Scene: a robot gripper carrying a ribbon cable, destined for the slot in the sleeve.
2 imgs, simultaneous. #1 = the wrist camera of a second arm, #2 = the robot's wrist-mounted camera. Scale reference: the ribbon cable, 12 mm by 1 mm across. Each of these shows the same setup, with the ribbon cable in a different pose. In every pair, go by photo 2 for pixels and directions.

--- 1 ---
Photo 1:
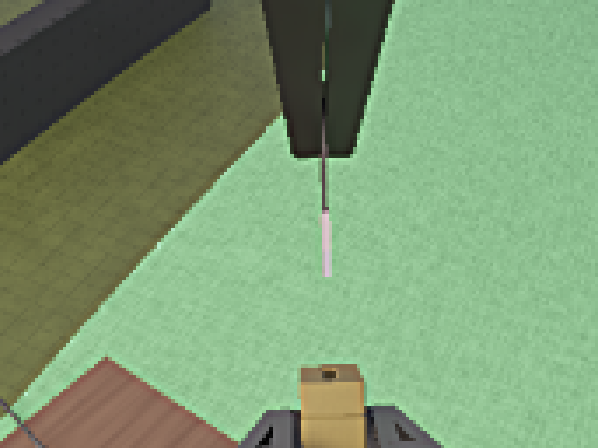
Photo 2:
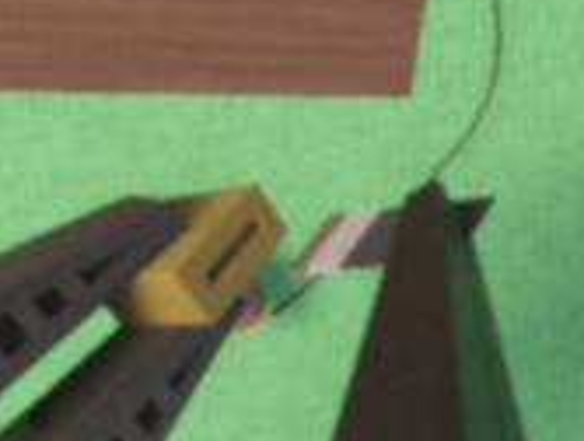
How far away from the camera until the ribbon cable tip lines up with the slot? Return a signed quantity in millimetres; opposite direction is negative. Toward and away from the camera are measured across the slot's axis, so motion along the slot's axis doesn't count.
0.0

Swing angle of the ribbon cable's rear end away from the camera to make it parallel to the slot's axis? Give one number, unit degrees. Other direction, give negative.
0.0
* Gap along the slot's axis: 16.3 mm

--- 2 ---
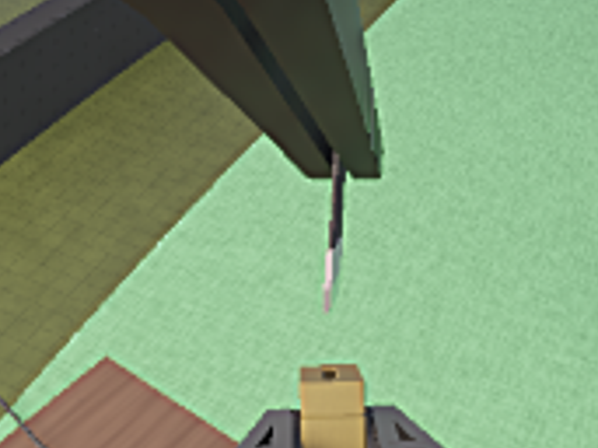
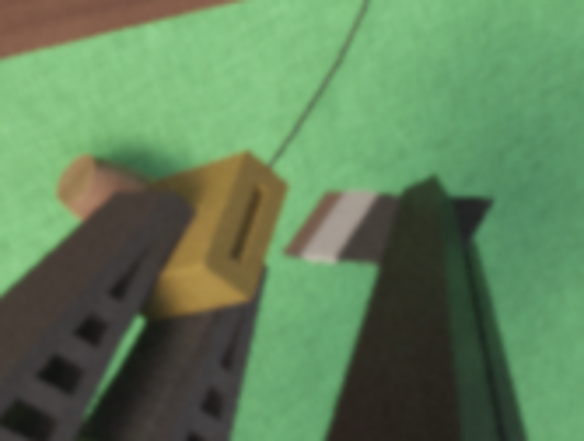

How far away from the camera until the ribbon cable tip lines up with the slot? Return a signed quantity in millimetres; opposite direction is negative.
1.3

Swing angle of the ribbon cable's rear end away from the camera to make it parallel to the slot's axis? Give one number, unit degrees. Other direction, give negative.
6.0
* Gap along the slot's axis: 11.8 mm

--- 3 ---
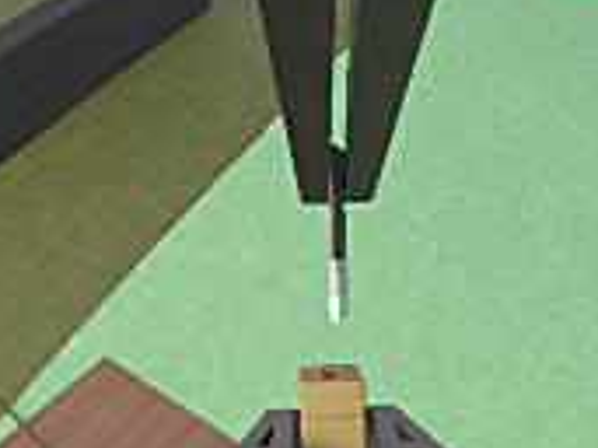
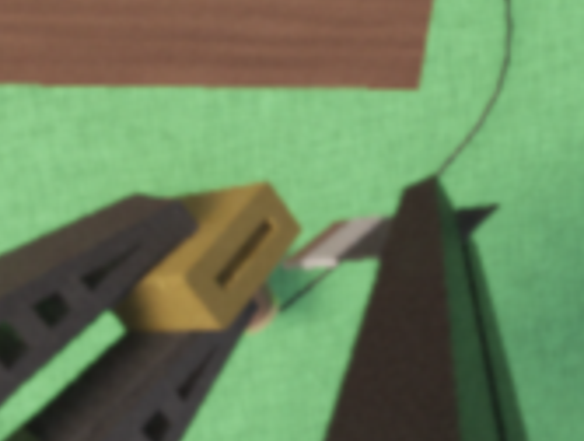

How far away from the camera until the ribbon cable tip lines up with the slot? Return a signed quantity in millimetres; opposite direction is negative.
-4.2

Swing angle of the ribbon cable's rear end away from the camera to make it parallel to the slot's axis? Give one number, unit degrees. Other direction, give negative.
-0.2
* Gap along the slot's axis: 8.6 mm
